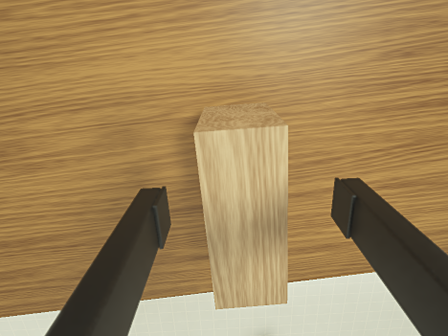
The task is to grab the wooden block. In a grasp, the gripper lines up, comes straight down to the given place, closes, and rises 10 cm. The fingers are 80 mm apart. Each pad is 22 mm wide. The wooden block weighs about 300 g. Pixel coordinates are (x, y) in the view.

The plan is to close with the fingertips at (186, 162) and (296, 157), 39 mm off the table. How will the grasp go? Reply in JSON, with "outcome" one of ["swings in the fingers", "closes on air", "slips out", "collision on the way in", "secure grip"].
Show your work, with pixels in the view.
Way in: clear.
The fingers overlap it by 34 mm from their tips.
Width at the pads: 51 mm
Once gripped, the pads press on it head-on.
Weight: about 300 g
Center of mass: (242, 197), 32 mm horizontally from the middle of where it's gripped
The pads can hold that.
Answer: {"outcome": "secure grip"}
